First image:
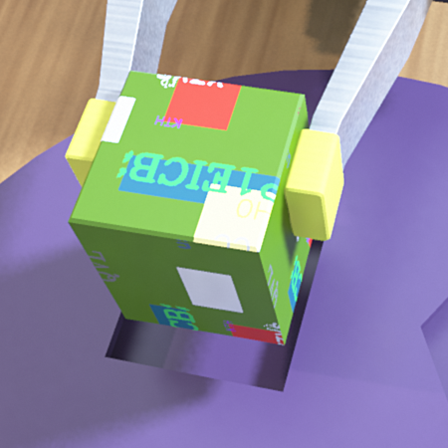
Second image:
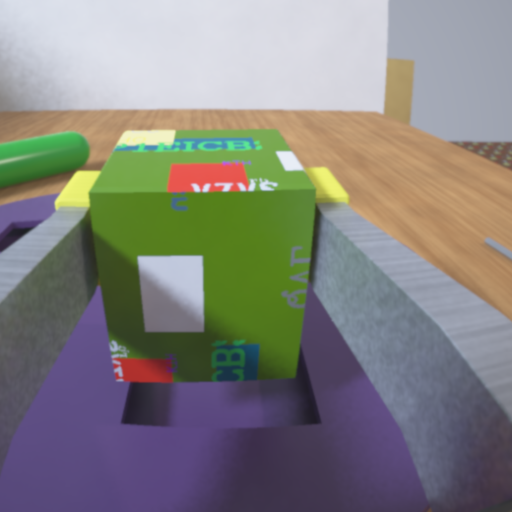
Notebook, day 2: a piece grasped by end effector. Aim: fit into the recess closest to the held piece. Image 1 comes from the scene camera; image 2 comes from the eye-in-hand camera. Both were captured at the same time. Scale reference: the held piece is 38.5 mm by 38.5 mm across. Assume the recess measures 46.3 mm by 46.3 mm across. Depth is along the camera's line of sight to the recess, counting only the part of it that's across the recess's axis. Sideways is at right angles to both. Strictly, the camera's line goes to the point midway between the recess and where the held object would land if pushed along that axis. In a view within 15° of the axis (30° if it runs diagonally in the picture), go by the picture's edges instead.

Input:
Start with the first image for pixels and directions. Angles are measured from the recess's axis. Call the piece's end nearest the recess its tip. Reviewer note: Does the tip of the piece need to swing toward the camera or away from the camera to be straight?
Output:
The tip needs to swing 2.1° away from the camera.

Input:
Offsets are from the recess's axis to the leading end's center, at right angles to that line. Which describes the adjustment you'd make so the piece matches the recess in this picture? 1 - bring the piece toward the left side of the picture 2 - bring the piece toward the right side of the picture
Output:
1

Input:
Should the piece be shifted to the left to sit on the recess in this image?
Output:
Yes

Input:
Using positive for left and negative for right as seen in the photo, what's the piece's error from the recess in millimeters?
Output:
-4.6 mm

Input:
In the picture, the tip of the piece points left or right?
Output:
left

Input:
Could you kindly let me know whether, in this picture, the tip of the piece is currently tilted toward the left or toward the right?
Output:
The tip is tilted toward the left.

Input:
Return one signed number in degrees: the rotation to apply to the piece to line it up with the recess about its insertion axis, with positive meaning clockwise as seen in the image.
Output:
1.6

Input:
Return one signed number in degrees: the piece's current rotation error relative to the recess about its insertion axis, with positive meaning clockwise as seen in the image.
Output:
-1.6

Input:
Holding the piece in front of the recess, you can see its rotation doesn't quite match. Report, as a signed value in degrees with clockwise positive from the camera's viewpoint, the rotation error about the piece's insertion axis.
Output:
-1.6 degrees
